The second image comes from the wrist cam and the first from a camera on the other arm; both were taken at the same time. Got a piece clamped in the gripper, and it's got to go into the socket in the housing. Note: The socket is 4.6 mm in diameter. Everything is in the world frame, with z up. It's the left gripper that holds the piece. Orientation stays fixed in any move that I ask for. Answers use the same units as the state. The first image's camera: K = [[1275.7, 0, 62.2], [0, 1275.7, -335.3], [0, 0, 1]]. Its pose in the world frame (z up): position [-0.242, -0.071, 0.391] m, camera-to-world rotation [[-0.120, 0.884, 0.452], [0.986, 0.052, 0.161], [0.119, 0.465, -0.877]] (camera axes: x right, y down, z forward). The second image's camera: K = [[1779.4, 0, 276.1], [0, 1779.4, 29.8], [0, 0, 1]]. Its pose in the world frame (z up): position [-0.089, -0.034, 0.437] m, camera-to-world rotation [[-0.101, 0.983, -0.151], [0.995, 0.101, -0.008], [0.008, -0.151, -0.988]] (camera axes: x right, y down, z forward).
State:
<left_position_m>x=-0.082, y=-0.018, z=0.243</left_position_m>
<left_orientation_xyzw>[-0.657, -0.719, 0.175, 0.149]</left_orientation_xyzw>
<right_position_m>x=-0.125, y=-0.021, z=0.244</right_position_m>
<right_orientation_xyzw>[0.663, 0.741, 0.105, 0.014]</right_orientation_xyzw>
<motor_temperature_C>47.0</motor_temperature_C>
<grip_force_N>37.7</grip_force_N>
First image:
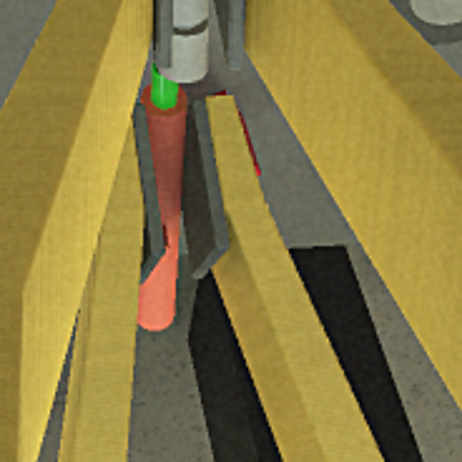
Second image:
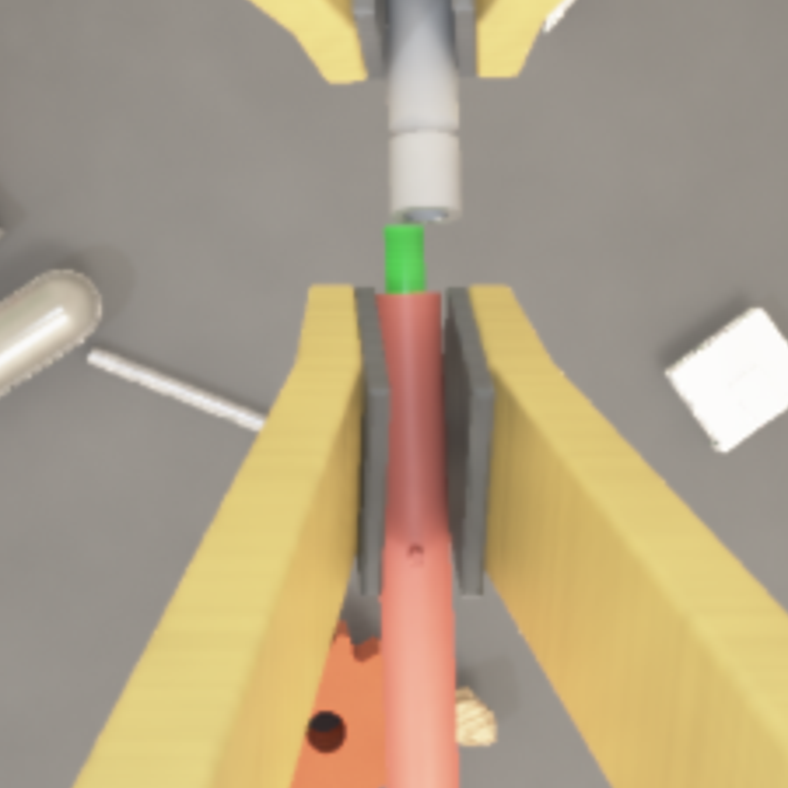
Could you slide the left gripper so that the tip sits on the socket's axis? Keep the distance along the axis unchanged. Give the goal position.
x=-0.083, y=-0.016, z=0.245

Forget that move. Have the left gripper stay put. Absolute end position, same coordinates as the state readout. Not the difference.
x=-0.082, y=-0.018, z=0.243
